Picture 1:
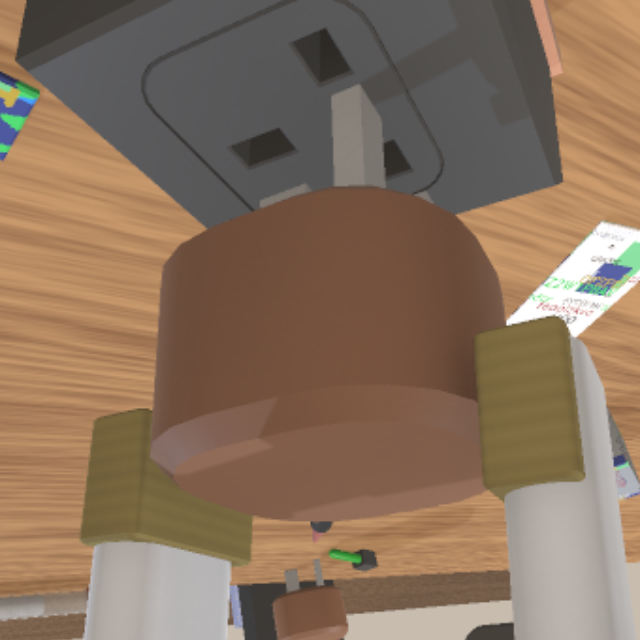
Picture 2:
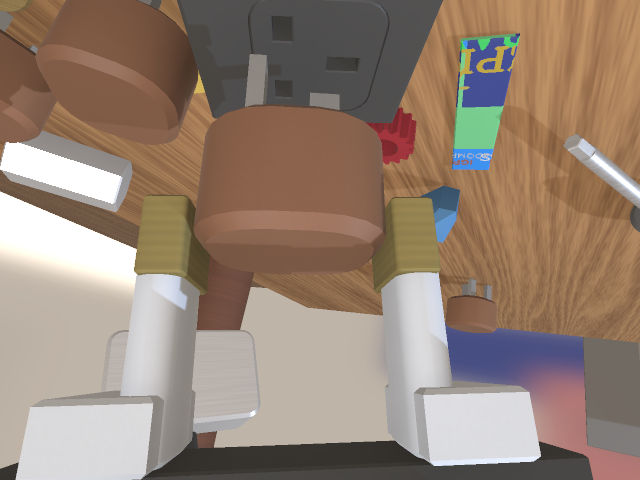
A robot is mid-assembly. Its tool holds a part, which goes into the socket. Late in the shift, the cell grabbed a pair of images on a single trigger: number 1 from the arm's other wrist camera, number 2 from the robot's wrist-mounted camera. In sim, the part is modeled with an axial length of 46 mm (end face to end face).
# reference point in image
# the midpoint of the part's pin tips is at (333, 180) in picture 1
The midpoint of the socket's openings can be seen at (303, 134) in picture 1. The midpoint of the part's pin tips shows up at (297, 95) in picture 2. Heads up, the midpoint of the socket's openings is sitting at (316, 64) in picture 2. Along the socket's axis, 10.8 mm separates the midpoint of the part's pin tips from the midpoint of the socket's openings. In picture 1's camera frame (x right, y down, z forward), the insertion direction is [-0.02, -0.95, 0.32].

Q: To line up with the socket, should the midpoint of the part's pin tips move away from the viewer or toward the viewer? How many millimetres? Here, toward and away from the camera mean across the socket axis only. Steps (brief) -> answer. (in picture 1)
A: Picture 1: tip at (333, 180), socket at (303, 134)
Picture 2: tip at (297, 95), socket at (316, 64)
Let g be the gap along the axis, d the offset away from picture 1's camera, and s the offset to the right in picture 1
s ≈ 4.5 mm
In picture 1 it looks 5.9 mm out along the axis: 0.74 g + 0.68 d - 0.02 s = 5.9
In picture 2 it looks 7.7 mm out along the axis: 0.72 g - 0.56 d - 0.4 s = 7.7
Solving: g = 10.9 mm, d = -3.0 mm
=> away, 3.0 mm

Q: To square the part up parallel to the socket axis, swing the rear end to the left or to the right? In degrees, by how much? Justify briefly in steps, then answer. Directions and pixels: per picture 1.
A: Tip at (333, 180)
30 mm back along its center line: (339, 364)
If it were straight, that would be at (332, 366)
The difference has a component of 7.0 px to the right
At about 7.51 px/mm, that's 7.0 / 7.51 = 0.9 mm
Its rear end leans asin(0.9 / 30) = 2° that way, so its tip points to the left
=> left, 2°

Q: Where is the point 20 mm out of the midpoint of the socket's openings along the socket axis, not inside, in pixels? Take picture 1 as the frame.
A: (301, 244)

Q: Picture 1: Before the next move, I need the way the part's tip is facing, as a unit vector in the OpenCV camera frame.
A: [-0.06, -0.94, 0.33]

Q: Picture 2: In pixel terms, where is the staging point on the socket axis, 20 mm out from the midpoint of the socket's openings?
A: (317, 123)

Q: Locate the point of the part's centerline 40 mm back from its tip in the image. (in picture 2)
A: (291, 231)

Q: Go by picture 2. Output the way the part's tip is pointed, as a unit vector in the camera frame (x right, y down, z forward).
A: [0.01, -0.95, 0.32]

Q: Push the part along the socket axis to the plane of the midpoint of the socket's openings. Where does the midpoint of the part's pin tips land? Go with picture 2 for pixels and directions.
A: (297, 64)

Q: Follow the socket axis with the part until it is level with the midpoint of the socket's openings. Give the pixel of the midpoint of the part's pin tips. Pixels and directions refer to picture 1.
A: (333, 122)

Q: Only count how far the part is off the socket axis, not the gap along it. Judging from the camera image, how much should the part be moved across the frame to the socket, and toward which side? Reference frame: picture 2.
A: 5.4 mm toward the right

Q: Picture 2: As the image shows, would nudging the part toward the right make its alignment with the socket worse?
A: No
